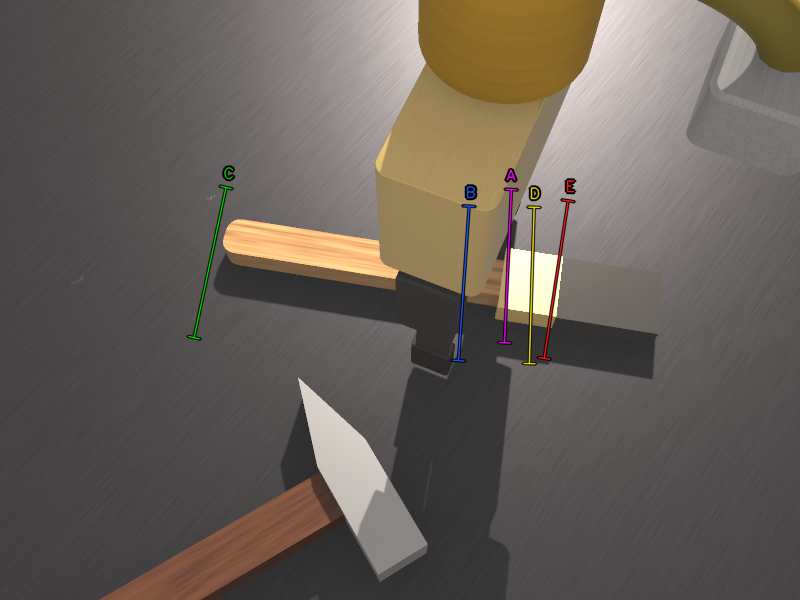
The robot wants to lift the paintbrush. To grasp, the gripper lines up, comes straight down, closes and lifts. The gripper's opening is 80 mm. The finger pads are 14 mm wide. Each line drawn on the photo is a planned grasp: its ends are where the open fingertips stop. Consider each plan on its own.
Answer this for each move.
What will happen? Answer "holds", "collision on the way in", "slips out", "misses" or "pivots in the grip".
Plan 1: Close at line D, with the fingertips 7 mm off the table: holds
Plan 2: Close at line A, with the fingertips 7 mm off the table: holds
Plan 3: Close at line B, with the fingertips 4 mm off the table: holds
